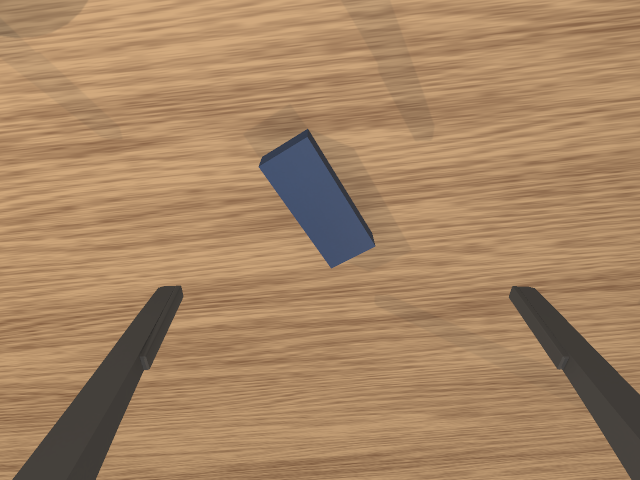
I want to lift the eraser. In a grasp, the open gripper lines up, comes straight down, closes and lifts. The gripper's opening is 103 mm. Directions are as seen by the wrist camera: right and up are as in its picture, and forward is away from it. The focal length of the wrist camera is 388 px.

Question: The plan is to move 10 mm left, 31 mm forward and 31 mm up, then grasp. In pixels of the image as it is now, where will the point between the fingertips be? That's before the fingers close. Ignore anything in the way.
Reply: (316, 202)

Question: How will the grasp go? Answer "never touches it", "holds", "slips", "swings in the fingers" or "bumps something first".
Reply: holds
